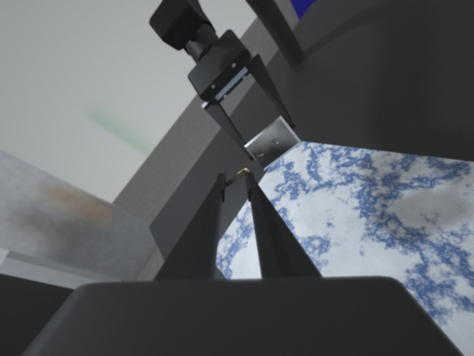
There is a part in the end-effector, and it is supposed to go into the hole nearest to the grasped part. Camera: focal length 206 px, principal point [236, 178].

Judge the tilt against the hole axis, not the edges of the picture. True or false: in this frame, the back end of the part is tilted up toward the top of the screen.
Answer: False
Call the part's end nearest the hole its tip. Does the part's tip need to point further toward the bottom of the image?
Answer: Yes
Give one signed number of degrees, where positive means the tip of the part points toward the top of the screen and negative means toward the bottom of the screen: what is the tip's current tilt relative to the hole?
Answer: 5.3
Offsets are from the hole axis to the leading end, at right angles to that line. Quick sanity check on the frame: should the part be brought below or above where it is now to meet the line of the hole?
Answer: Above
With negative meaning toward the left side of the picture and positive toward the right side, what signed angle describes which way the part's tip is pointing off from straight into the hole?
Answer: +14.6°
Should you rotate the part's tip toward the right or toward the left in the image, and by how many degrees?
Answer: Toward the left, 14.6°
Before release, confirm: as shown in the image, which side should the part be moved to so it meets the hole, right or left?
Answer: Right
